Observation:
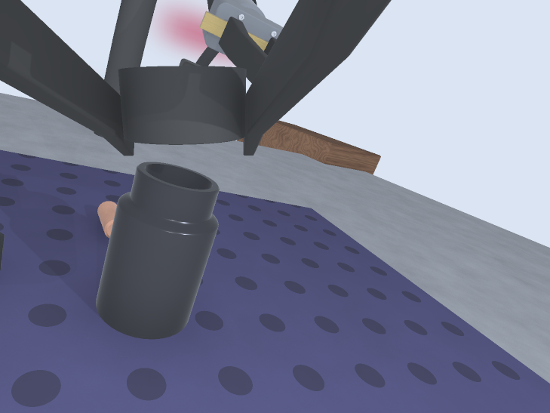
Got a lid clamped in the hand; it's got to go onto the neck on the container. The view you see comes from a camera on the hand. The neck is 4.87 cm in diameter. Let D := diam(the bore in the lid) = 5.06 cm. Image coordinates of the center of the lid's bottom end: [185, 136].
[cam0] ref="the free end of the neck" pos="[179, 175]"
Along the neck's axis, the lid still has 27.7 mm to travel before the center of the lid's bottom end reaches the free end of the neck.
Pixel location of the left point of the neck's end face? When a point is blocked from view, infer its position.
[139, 164]
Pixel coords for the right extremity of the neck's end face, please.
[218, 186]
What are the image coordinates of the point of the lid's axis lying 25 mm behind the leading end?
[183, 79]
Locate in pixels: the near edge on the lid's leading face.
[181, 144]
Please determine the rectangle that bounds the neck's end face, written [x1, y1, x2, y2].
[138, 161, 218, 191]
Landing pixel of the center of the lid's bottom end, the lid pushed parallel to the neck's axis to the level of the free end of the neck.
[170, 191]
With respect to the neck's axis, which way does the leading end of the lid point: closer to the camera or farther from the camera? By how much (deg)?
Closer, 2°
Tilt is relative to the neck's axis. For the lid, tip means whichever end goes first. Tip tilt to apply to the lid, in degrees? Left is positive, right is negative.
+17°
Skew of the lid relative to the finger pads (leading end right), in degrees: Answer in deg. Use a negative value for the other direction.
0
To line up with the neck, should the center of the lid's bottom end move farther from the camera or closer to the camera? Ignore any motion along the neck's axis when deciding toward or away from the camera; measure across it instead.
Farther
